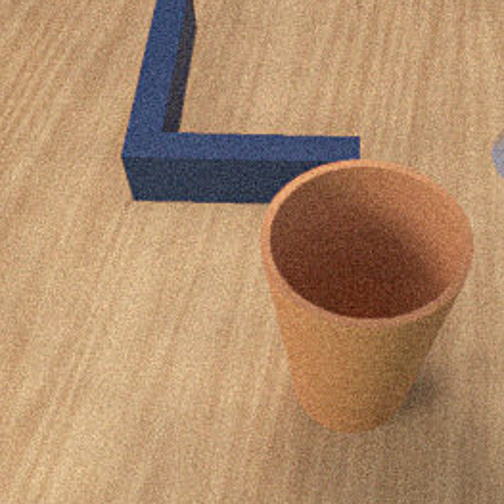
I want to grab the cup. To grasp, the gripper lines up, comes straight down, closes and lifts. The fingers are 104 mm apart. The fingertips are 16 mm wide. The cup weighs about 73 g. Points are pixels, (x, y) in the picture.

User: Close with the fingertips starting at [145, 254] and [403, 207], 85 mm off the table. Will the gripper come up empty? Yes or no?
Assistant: Yes
